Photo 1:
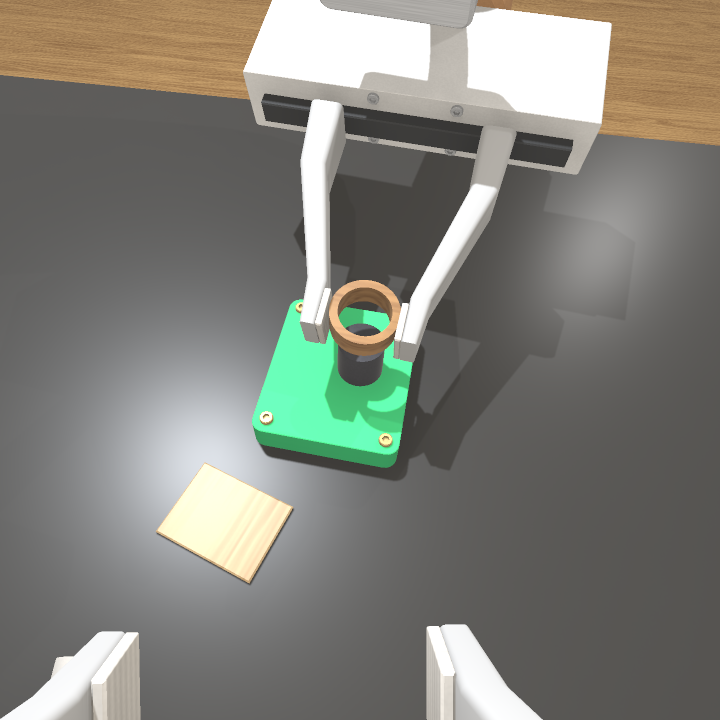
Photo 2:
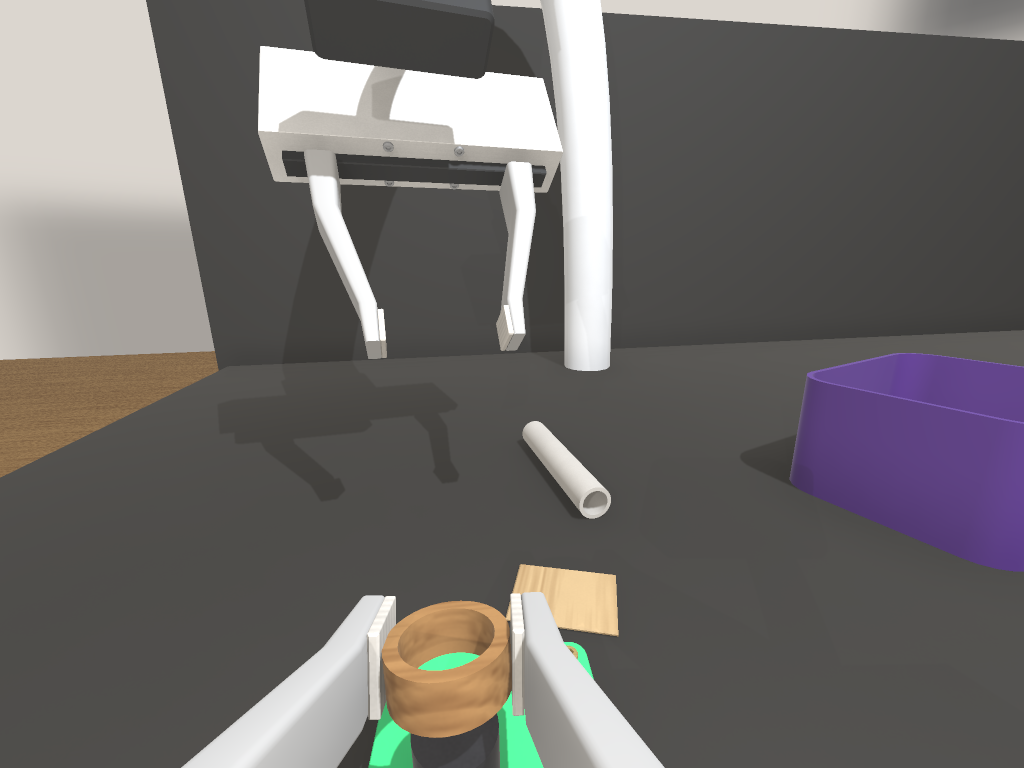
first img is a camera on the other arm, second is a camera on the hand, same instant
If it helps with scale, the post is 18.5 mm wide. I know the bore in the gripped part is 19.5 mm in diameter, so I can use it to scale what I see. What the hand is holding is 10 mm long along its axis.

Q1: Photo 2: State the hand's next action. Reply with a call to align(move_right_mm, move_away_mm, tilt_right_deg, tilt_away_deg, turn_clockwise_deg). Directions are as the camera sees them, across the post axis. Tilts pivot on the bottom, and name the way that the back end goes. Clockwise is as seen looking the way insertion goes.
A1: align(0.3, -0.2, 1, -12, 0)
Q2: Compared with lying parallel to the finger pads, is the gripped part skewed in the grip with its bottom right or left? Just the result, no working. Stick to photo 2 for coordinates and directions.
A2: right
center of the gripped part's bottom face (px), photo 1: (363, 324)
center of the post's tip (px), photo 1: (361, 342)
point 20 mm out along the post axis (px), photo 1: (364, 309)
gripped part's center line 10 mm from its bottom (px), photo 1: (365, 311)
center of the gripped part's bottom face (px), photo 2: (451, 684)
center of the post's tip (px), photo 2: (455, 727)
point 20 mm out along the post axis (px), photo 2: (450, 651)
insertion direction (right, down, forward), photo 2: [0.01, 0.96, 0.27]
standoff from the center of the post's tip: 11 mm
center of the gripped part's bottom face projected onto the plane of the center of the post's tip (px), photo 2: (453, 726)
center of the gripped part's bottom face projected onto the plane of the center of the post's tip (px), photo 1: (362, 342)
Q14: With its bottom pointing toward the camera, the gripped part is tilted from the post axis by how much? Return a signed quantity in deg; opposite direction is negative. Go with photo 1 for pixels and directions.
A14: -12
